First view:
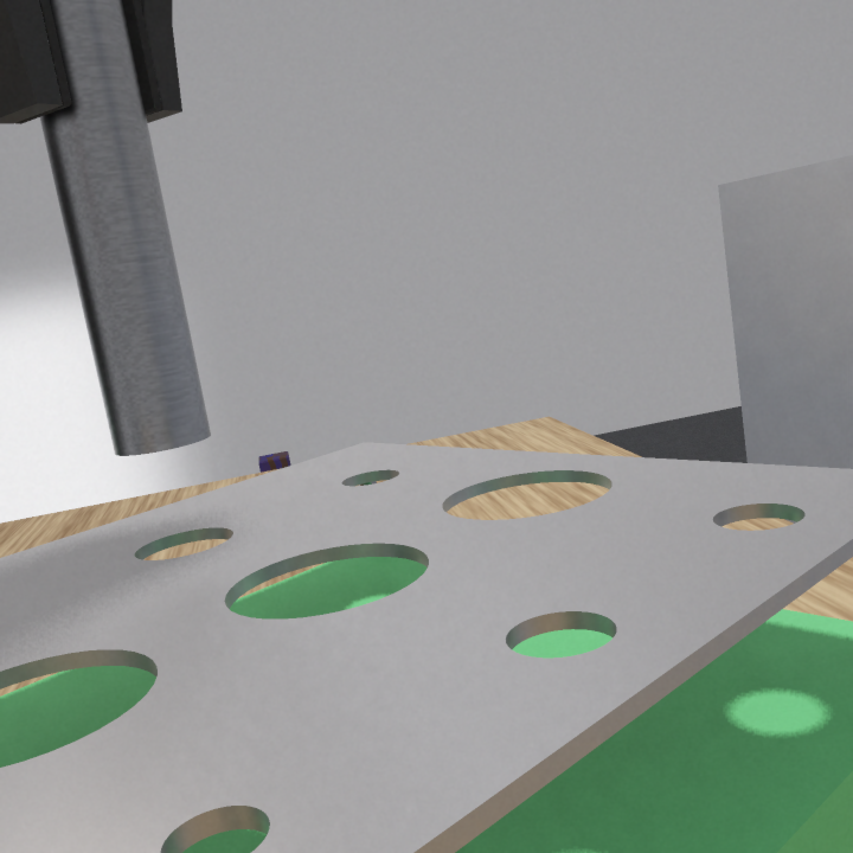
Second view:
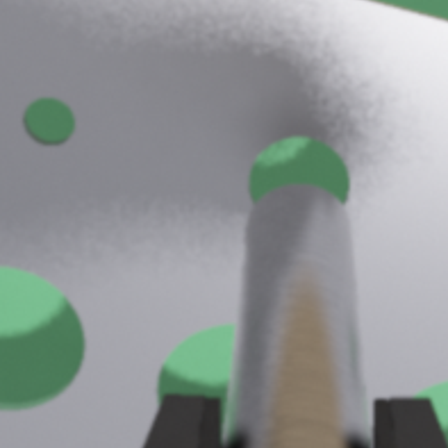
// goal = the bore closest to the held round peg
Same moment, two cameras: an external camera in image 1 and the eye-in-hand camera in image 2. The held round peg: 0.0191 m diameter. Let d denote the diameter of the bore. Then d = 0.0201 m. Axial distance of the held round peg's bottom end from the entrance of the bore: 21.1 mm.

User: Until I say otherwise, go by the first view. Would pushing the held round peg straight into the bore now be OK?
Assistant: Yes. It's lined up and straight, so guide it straight in.
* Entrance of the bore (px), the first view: (184, 543)
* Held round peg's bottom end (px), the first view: (163, 443)
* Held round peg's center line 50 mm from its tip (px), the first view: (109, 192)
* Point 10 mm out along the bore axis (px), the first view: (174, 496)
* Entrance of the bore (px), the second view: (299, 184)
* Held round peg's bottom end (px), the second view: (298, 232)
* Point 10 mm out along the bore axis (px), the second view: (299, 206)
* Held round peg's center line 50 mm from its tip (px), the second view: (297, 390)
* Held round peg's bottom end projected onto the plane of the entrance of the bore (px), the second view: (299, 185)
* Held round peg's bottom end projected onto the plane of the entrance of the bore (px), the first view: (184, 543)
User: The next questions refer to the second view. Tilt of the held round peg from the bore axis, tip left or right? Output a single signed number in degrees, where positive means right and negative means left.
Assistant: -0.1
